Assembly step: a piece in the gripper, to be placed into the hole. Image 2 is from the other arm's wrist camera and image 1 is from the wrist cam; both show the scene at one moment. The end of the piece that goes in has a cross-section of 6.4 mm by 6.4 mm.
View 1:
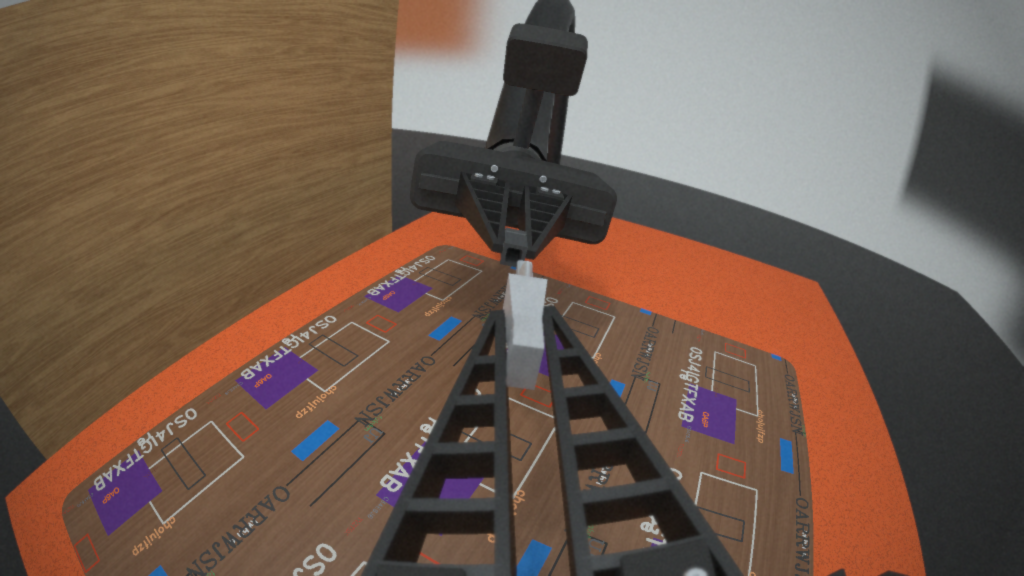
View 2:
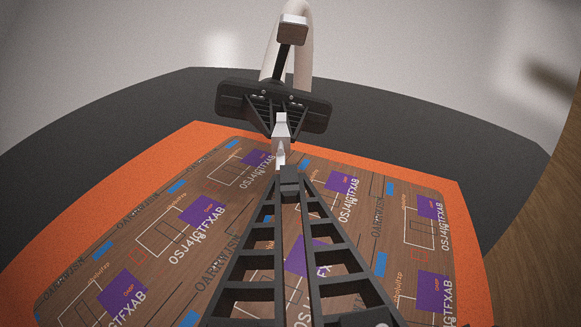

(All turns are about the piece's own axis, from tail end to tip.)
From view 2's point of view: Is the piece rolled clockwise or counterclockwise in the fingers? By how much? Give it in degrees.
14° counterclockwise
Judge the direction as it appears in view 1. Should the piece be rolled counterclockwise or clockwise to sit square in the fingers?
counterclockwise
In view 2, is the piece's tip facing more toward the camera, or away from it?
toward
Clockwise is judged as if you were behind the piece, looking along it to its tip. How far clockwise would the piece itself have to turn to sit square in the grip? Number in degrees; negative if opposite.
-14
